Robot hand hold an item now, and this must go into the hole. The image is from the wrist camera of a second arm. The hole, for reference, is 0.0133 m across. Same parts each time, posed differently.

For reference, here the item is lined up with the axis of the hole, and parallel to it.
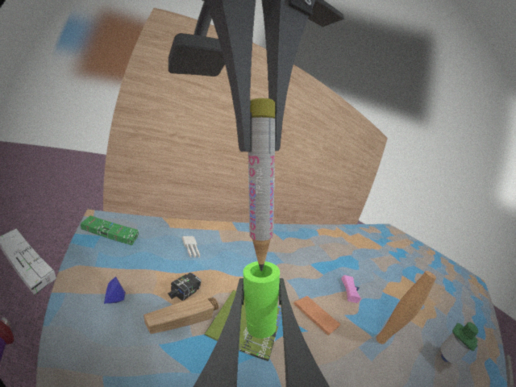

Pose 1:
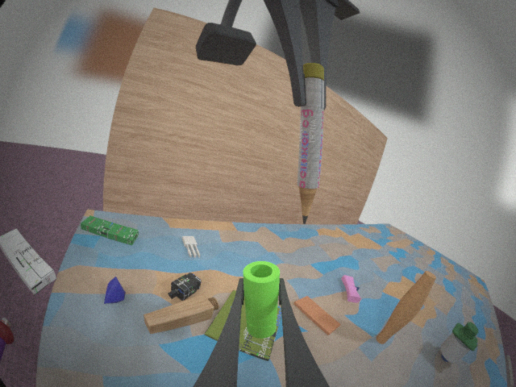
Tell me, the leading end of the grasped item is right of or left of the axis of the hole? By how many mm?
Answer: Right, 24 mm
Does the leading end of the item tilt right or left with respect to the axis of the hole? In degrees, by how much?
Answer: Left, 2°
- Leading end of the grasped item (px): [304, 223]
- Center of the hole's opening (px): [261, 270]
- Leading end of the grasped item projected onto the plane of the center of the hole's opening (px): [301, 257]
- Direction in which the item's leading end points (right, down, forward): [-0.02, 0.96, 0.28]

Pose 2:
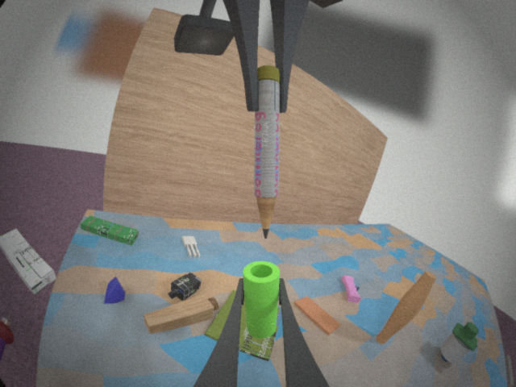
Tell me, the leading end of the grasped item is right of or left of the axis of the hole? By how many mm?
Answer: Right, 2 mm
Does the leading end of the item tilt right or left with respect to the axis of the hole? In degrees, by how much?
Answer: 0°
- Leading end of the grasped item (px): [265, 238]
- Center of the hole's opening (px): [261, 270]
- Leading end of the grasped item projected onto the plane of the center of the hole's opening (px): [265, 269]
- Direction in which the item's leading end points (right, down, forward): [-0.01, 0.99, 0.15]

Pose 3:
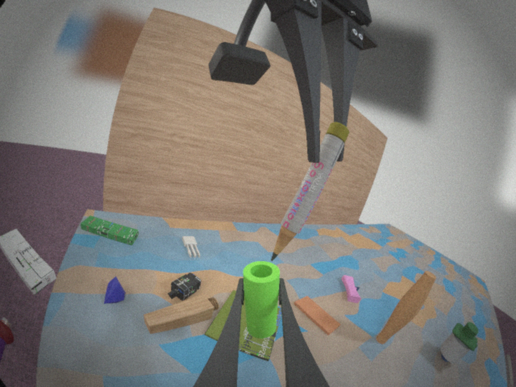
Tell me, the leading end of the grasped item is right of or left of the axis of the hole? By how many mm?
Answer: Right, 6 mm
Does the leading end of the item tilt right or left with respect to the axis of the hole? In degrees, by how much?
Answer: Left, 26°
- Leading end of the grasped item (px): [271, 260]
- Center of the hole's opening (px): [261, 270]
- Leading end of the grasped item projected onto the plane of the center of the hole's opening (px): [271, 262]
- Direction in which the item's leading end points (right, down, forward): [-0.45, 0.89, 0.10]

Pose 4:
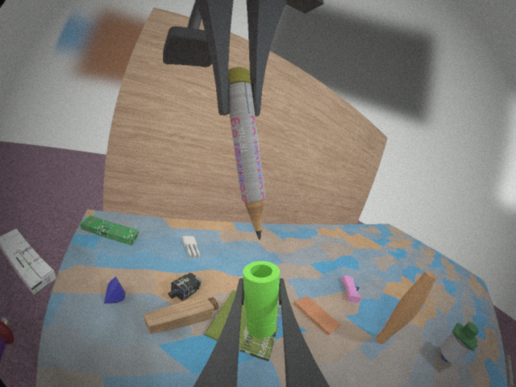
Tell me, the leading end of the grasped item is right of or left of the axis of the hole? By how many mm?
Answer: Left, 1 mm
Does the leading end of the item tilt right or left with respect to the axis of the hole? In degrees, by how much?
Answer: Right, 7°
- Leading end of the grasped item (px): [259, 239]
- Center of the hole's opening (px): [261, 270]
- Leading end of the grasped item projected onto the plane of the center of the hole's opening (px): [259, 267]
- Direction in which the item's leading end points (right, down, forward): [0.13, 0.97, 0.21]

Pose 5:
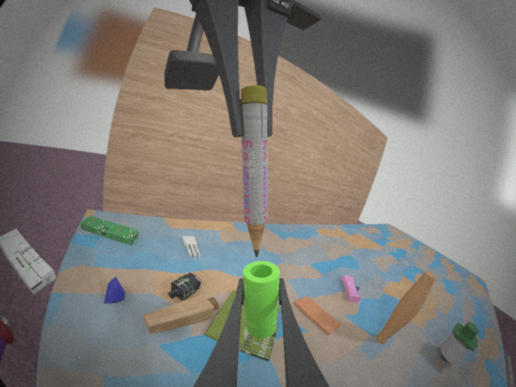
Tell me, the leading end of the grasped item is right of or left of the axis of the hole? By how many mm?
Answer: Left, 3 mm
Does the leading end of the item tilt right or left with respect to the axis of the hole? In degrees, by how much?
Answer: Right, 1°
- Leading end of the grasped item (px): [256, 256]
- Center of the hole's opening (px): [261, 270]
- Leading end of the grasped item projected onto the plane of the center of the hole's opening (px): [256, 266]
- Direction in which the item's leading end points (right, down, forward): [0.01, 0.97, 0.26]

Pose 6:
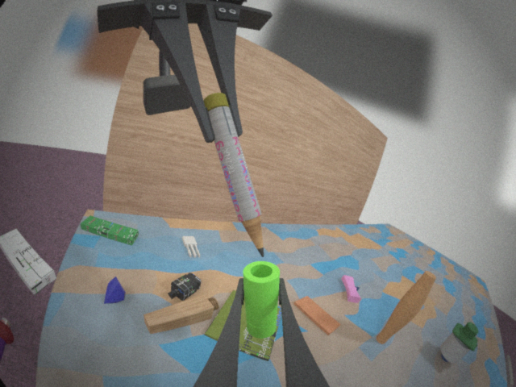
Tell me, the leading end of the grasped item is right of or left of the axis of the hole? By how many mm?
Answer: Right, 1 mm
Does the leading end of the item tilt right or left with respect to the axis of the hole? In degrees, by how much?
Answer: Right, 17°
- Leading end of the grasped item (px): [263, 256]
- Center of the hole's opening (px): [261, 270]
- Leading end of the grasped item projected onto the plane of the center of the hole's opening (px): [263, 272]
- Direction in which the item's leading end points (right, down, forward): [0.29, 0.95, 0.08]

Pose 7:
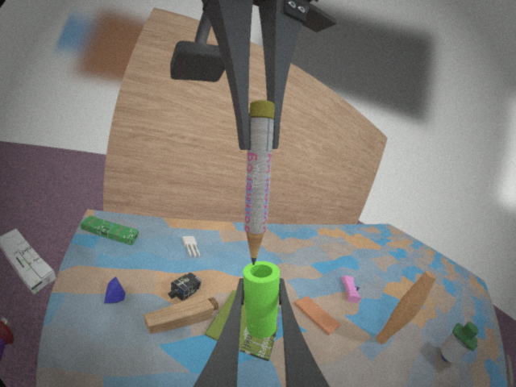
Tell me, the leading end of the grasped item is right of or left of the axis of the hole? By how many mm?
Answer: Left, 5 mm
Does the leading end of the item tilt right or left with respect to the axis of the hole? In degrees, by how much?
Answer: Left, 3°
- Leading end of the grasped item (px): [253, 264]
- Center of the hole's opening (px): [261, 270]
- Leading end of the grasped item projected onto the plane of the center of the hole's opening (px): [253, 265]
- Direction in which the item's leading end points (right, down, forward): [-0.06, 0.97, 0.22]
